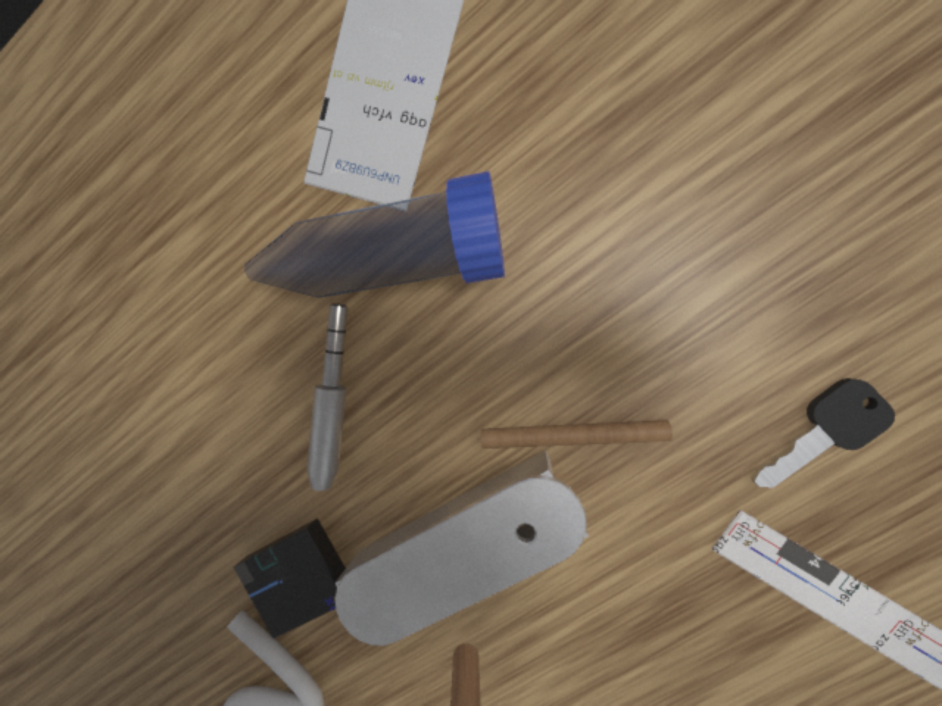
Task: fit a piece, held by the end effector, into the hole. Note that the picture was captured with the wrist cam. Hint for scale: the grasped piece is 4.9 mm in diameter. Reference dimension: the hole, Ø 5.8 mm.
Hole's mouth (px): [525, 534]
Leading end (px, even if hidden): [465, 653]
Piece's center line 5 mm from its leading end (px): [465, 676]
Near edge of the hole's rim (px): [526, 524]
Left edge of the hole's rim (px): [516, 532]
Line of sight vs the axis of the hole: 29°
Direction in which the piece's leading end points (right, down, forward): [-0.01, 0.00, 1.00]

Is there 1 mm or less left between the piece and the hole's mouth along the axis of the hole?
No
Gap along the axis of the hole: 44.0 mm
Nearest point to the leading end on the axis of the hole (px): [526, 660]
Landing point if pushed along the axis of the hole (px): [488, 531]

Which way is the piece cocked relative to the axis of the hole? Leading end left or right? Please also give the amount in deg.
8° left

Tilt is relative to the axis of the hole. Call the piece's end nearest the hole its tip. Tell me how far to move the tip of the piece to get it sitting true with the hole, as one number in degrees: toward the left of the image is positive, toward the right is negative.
-8°

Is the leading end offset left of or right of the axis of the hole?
Left

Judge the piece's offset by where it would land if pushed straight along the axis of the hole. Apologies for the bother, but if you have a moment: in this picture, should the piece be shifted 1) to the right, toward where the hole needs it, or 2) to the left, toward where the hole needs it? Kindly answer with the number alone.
1

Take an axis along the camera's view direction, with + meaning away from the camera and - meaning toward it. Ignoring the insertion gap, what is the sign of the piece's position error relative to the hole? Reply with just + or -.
+

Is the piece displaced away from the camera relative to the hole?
Yes
